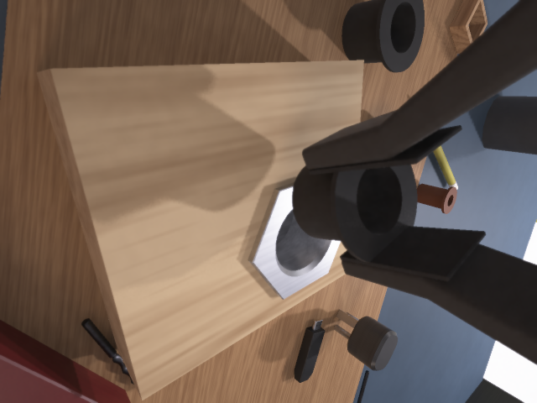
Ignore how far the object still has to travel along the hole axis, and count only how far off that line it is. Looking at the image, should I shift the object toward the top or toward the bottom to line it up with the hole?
Shift it toward the bottom of the image.
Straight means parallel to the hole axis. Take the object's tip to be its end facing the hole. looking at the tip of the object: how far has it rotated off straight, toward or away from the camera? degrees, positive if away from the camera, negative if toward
+11°
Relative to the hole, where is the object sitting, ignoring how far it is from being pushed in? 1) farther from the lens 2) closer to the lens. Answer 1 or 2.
2
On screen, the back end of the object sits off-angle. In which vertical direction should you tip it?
Down
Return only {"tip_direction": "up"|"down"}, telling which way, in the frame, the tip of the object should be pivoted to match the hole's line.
{"tip_direction": "up"}
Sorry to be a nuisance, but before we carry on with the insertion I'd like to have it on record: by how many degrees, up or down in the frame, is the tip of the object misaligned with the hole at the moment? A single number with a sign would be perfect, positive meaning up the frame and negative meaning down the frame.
-13°
